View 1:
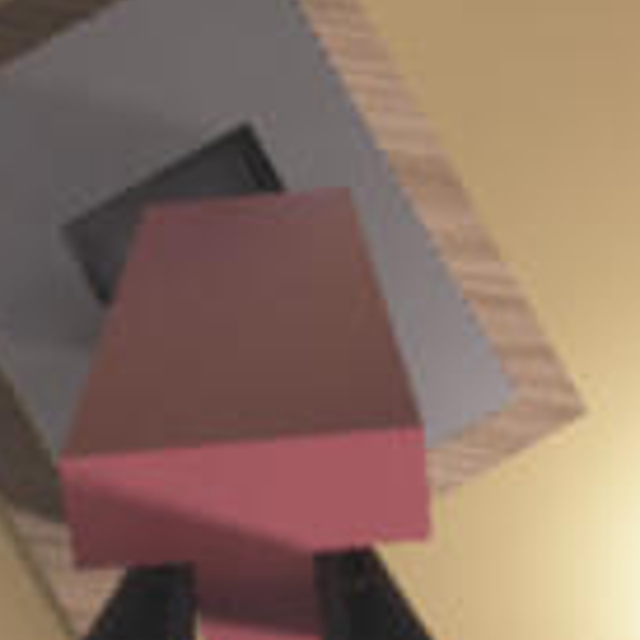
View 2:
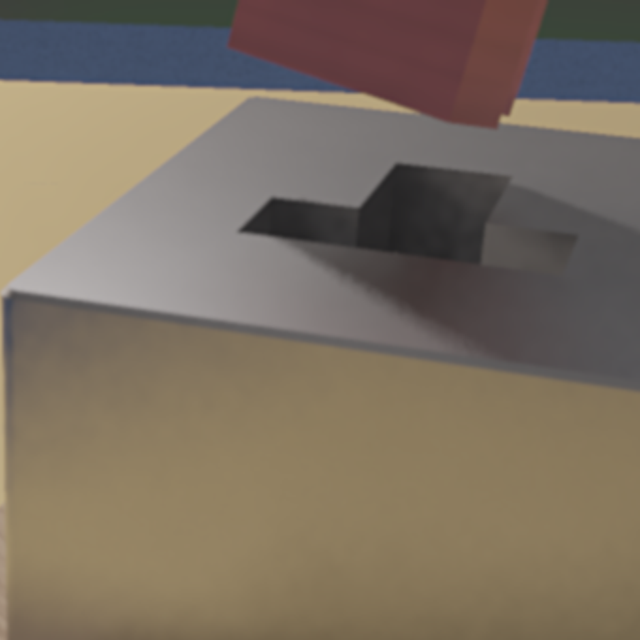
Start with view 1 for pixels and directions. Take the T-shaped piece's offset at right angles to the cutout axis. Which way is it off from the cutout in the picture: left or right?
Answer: Right
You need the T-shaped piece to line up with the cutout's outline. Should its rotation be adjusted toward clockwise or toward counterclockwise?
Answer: It should be adjusted toward counterclockwise.
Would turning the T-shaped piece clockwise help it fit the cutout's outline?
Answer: No.
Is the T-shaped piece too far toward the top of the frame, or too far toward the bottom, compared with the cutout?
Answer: Too far toward the bottom
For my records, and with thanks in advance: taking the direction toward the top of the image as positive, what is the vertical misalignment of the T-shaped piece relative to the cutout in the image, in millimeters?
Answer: -4.7 mm
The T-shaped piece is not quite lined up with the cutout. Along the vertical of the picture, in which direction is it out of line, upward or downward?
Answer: Downward
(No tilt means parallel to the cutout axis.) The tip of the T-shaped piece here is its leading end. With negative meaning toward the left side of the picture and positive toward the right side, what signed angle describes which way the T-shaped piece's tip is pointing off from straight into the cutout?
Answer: +4°
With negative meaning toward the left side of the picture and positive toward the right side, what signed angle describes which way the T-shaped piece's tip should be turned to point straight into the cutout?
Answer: -4°
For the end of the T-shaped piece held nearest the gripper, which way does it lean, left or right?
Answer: left
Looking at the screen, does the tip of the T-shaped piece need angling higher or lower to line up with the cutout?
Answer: Lower
